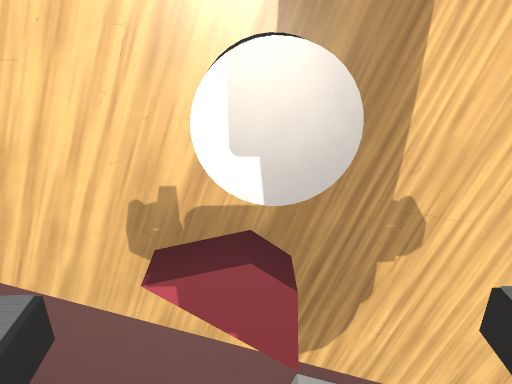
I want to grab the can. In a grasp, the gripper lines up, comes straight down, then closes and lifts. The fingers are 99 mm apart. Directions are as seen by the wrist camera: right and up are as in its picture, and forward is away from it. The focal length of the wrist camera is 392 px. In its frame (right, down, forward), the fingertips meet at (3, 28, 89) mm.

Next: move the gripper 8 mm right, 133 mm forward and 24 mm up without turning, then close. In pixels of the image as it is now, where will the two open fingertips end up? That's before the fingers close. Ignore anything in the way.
(188, 199) and (362, 197)

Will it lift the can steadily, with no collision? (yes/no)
no

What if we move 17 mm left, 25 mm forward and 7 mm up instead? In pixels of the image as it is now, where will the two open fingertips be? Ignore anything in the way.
(36, 264) and (377, 258)

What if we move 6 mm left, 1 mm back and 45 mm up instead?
(22, 115) and (461, 111)

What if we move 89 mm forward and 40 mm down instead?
(153, 343) and (371, 338)
